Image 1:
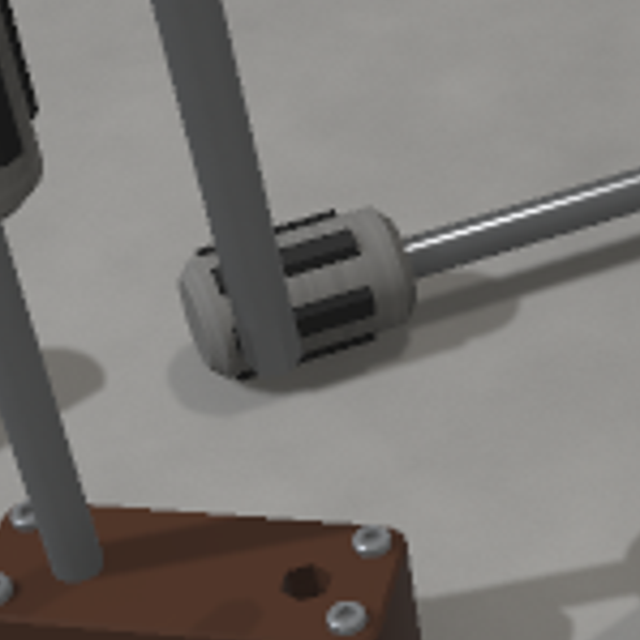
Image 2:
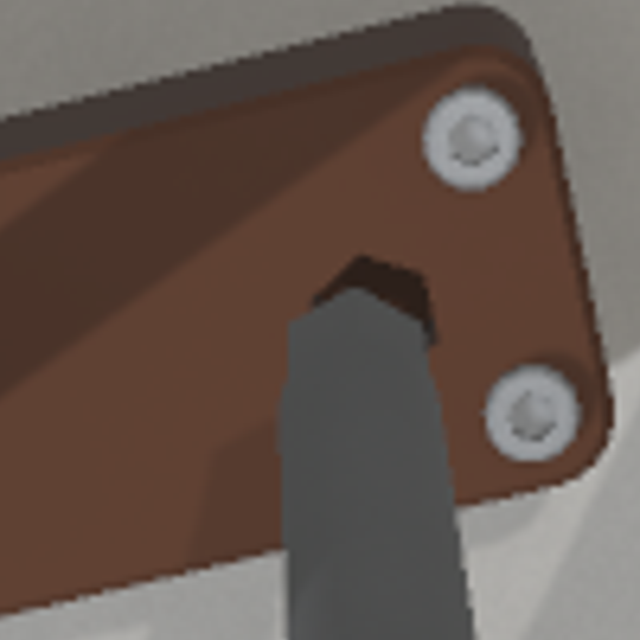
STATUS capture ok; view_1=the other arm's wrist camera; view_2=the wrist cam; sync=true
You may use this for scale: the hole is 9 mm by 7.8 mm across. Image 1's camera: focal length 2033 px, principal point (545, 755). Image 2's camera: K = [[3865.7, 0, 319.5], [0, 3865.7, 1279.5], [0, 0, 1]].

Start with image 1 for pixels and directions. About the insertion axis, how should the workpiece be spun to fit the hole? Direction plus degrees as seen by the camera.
CCW 13.5°
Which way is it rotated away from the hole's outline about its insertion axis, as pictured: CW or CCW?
CW
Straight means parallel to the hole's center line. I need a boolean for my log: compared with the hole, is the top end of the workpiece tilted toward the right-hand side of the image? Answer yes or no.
no
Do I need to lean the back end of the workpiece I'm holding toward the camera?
No.
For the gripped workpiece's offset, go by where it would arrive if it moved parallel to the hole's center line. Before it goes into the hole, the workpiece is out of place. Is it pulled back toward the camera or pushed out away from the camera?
Pushed out
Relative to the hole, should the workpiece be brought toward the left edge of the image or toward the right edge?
It should be brought toward the left edge.
